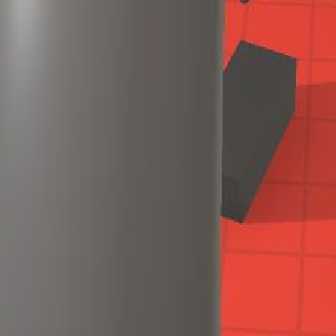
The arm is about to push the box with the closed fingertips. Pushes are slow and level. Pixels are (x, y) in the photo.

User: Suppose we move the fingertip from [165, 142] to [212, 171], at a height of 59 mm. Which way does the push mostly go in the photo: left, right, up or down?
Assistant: right

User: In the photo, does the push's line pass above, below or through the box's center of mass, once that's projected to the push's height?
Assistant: Below it

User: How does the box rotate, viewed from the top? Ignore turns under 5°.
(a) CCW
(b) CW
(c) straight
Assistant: a
